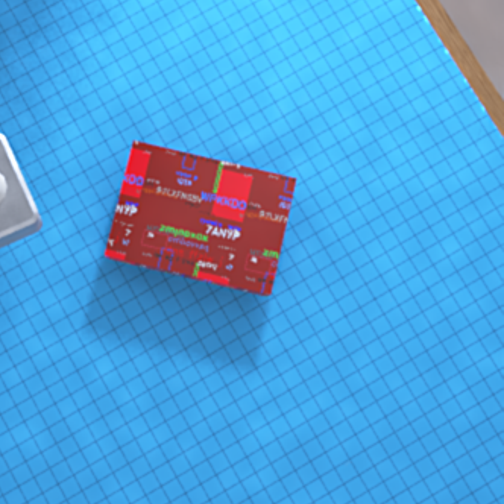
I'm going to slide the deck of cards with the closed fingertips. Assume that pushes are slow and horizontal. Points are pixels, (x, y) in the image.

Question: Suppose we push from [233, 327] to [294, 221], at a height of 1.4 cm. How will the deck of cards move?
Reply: It slides, and turns counterclockwise by about 40° (seen from above).
